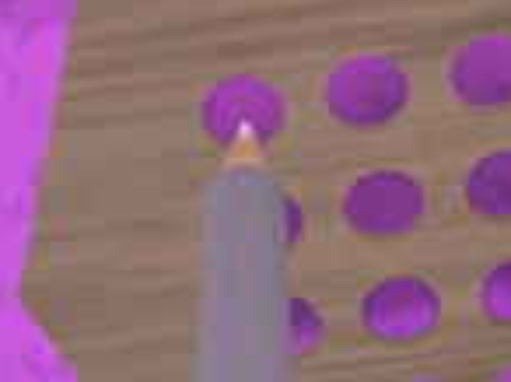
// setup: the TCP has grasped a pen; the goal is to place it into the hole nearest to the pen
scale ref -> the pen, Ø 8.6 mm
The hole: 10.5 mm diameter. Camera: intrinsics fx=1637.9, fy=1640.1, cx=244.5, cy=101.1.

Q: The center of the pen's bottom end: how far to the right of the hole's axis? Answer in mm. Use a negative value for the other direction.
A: +0.3
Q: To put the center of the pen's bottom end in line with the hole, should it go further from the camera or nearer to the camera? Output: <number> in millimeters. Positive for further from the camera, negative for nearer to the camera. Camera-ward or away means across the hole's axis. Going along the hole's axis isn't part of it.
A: +1.0
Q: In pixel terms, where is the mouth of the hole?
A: [243, 114]
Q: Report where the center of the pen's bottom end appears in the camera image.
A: [245, 126]
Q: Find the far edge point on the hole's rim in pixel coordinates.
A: [243, 153]
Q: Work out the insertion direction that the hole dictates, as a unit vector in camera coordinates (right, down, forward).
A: [0.00, -0.38, 0.92]
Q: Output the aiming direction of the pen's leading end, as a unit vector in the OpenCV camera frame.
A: [0.00, -0.39, 0.92]
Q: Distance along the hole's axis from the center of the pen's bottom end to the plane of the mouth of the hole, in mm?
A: 6.1 mm
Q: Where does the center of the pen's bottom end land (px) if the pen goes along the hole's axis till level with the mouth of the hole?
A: [245, 106]
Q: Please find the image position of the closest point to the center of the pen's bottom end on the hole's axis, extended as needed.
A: [243, 134]
